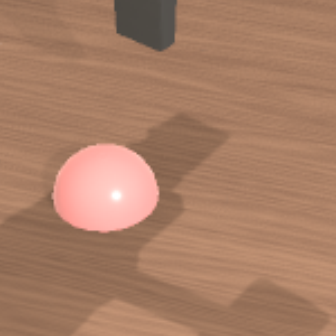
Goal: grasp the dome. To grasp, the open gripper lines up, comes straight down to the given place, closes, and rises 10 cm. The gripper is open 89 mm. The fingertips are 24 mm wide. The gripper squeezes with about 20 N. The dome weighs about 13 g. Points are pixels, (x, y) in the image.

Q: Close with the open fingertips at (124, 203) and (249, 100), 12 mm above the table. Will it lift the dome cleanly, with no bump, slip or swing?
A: No
